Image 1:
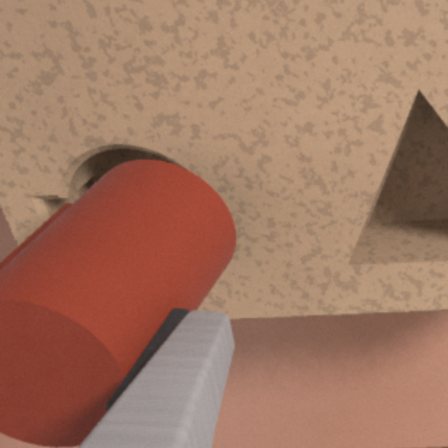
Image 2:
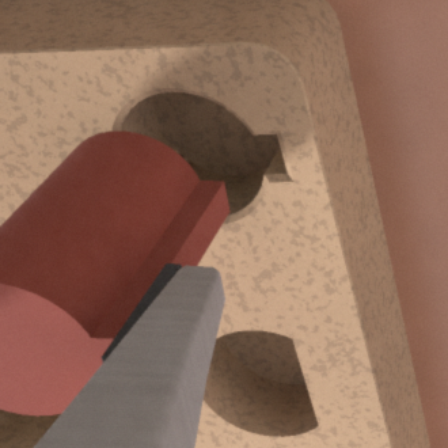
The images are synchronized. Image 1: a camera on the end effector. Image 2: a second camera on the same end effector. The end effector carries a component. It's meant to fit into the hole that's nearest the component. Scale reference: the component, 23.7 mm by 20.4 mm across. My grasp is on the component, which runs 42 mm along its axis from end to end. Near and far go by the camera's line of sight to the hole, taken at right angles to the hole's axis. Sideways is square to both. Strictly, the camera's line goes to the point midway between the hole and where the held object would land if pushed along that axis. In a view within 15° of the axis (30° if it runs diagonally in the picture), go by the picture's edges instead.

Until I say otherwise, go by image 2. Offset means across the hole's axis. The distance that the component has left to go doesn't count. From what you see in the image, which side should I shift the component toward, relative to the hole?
The right
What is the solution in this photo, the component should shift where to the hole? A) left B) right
B
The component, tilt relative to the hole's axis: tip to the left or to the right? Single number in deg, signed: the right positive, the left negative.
0
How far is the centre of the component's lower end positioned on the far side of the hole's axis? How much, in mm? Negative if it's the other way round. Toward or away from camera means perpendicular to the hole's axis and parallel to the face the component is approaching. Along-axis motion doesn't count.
6.0
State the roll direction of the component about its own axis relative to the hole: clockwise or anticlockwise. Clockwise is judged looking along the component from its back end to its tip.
clockwise
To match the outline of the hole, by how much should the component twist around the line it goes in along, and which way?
Anticlockwise, 6°.
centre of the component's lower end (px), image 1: (165, 224)
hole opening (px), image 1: (141, 219)
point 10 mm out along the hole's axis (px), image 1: (115, 247)
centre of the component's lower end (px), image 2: (137, 192)
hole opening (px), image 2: (191, 160)
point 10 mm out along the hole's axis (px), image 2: (169, 189)
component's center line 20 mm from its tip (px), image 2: (85, 258)
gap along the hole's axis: 6.8 mm
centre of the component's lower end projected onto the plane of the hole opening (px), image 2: (153, 172)
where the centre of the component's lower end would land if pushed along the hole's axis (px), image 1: (181, 206)
